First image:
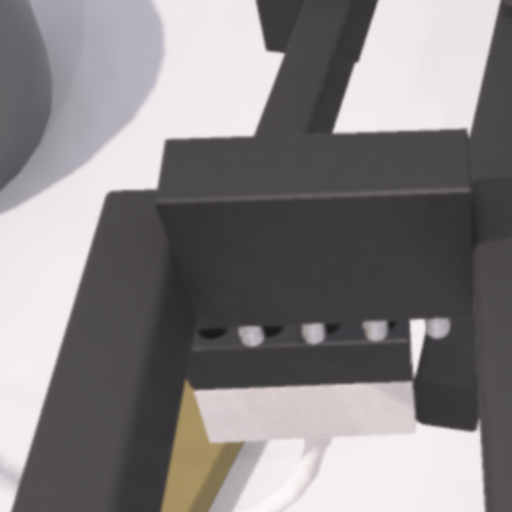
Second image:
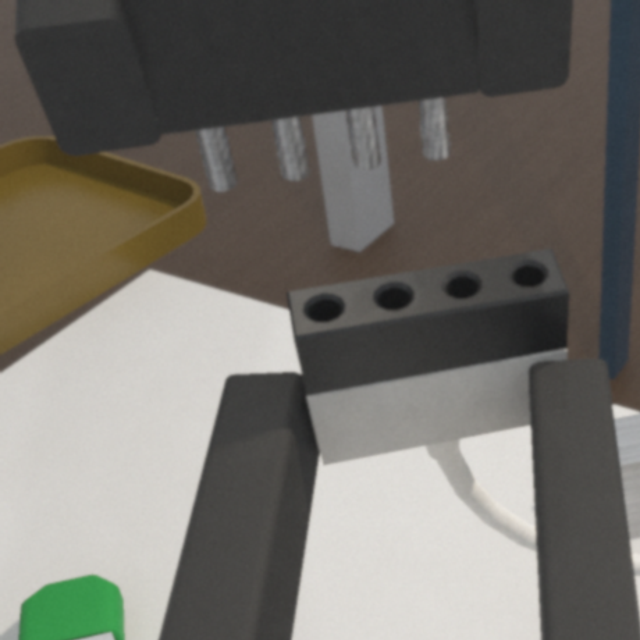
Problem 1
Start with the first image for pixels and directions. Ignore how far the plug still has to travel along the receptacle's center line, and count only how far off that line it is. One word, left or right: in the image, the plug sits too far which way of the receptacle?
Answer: right

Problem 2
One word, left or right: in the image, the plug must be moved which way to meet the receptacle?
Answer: left

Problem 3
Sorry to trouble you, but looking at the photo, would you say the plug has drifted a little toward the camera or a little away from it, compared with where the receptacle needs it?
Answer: toward

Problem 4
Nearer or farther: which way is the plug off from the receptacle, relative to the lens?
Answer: Nearer

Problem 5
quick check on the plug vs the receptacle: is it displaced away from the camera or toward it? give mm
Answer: toward the camera, 11.9 mm

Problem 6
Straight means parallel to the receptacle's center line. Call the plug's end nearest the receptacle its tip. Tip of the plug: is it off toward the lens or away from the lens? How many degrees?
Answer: Away from the lens, 6.6°
